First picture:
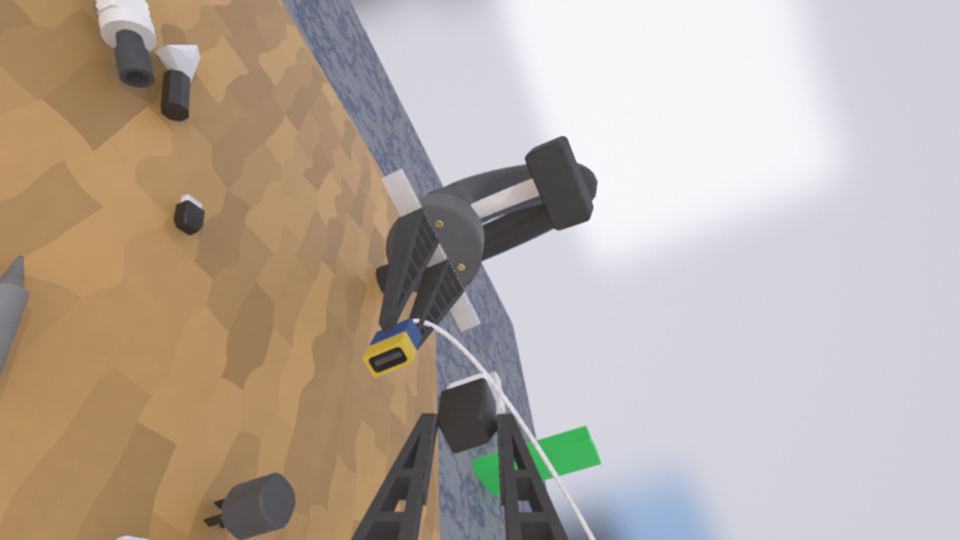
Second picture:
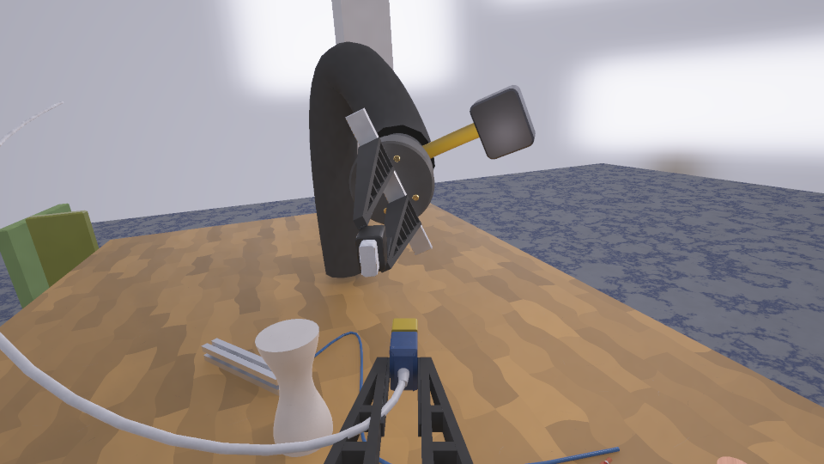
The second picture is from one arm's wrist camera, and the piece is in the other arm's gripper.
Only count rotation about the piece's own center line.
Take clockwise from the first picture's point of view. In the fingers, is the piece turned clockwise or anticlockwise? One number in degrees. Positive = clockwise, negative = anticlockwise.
-21.4

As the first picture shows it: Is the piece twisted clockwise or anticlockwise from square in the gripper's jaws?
anticlockwise

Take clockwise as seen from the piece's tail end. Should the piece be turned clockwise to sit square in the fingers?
yes

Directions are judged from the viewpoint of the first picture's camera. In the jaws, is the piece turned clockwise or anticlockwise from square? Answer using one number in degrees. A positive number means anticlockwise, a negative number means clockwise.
21.4
